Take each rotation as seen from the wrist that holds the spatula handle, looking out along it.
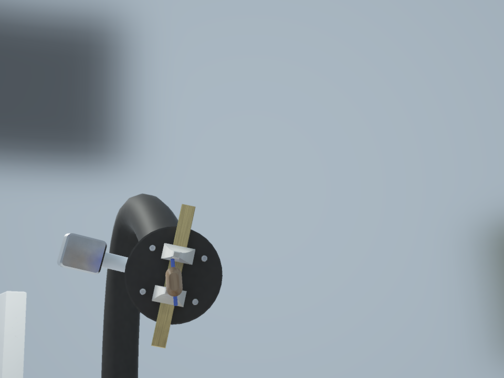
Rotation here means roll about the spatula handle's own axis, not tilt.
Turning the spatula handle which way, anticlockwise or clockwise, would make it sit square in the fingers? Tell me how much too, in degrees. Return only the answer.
16.2° anticlockwise

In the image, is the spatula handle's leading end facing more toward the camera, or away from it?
toward
